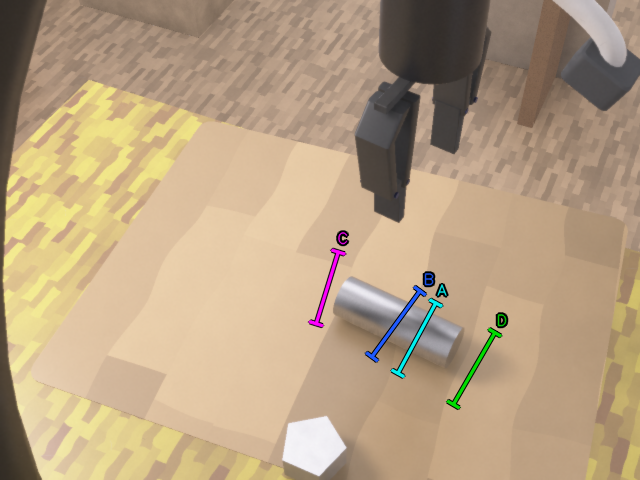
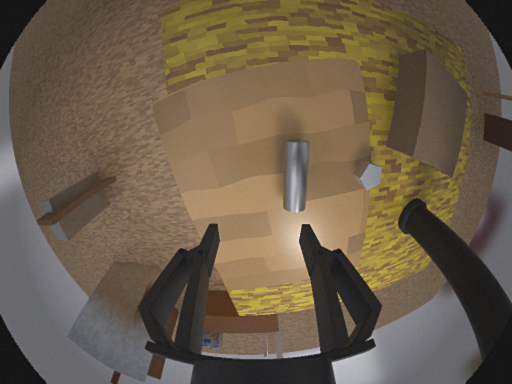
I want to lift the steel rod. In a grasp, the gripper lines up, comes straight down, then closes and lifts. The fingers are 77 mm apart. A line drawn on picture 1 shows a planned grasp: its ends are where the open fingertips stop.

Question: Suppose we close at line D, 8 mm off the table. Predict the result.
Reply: The fingers miss it, and close on air.
